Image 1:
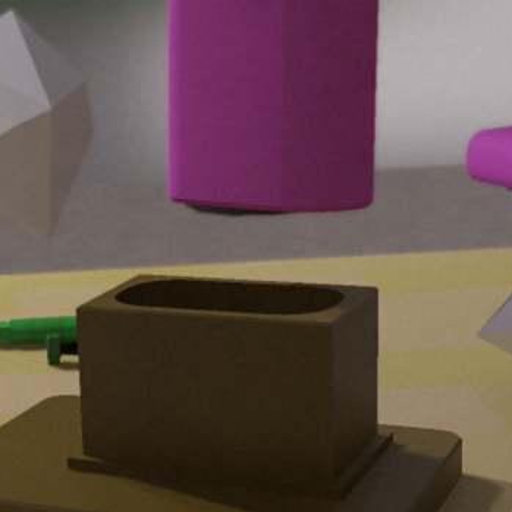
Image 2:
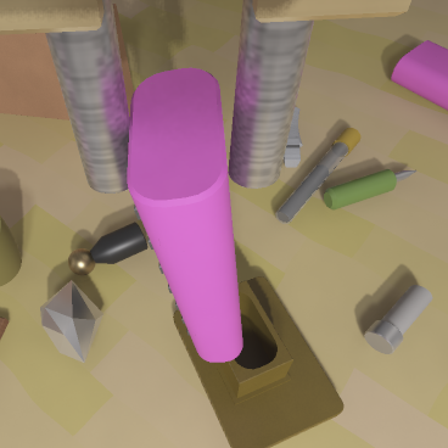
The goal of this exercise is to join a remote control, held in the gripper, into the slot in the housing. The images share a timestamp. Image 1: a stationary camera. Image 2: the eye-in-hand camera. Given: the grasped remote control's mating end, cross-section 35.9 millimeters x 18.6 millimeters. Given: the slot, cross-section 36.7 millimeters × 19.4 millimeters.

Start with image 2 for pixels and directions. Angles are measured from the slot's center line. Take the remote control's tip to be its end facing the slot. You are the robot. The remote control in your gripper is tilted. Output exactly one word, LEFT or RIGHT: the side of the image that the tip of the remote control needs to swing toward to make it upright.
LEFT
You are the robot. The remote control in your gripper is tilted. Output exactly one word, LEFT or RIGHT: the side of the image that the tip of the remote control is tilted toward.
RIGHT
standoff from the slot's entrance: 13.1 mm
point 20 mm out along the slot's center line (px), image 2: (245, 308)
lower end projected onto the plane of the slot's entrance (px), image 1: (268, 282)
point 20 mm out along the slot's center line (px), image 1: (224, 172)
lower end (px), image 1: (267, 204)
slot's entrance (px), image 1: (227, 296)
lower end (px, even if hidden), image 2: (217, 319)
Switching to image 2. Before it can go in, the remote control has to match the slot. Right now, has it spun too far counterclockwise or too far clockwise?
clockwise
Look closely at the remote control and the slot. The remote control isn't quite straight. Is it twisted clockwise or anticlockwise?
clockwise
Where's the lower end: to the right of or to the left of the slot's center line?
left
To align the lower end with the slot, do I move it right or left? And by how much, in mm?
10.8 mm right
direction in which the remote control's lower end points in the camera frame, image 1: [0.01, 0.98, 0.19]
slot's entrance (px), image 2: (243, 328)
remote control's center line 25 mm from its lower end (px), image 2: (211, 293)
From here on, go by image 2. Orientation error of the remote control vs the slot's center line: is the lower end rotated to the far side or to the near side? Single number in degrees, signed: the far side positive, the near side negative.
3
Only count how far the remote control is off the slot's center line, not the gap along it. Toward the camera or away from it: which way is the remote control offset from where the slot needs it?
Toward
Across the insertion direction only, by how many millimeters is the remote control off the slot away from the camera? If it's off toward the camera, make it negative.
-2.6 mm
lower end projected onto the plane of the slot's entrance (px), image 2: (217, 331)
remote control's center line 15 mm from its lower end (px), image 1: (268, 110)
